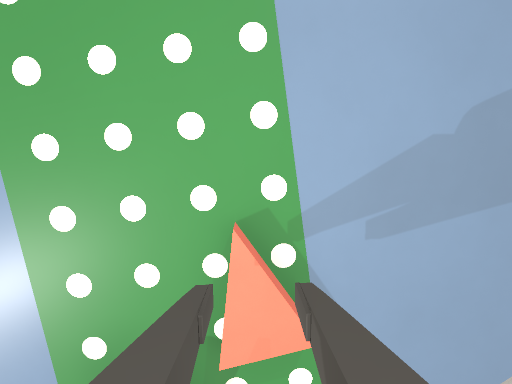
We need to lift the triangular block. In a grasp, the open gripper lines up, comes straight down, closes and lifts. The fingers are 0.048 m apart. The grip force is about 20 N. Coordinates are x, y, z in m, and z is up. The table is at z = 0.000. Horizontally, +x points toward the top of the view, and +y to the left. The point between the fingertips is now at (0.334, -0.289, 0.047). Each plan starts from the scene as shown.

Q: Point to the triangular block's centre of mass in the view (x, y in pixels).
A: (257, 308)

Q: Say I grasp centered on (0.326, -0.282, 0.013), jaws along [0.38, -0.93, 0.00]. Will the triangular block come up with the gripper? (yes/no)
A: yes

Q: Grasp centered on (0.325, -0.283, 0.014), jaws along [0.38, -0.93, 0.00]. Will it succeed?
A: Yes

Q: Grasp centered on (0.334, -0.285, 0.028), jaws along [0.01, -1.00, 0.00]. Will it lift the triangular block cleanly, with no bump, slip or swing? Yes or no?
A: No

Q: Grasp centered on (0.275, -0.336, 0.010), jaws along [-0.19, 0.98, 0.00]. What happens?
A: A finger hits the triangular block on the way in.

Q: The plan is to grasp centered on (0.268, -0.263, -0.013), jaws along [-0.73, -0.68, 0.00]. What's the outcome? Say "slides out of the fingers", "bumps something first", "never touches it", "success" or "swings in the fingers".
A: bumps something first

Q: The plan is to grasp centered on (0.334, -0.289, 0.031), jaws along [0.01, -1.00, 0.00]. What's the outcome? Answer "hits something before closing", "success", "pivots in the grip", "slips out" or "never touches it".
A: never touches it

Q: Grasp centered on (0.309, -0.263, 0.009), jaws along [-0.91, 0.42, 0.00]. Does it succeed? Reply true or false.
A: false
